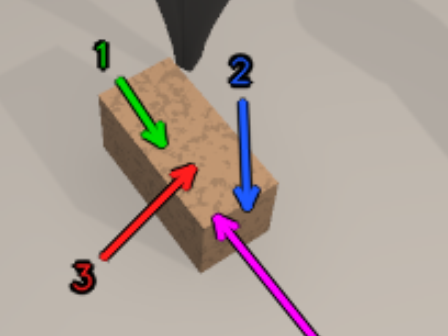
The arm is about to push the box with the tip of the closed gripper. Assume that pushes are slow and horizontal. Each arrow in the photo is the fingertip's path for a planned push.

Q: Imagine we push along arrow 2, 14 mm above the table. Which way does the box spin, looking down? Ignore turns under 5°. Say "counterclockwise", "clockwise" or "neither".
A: clockwise
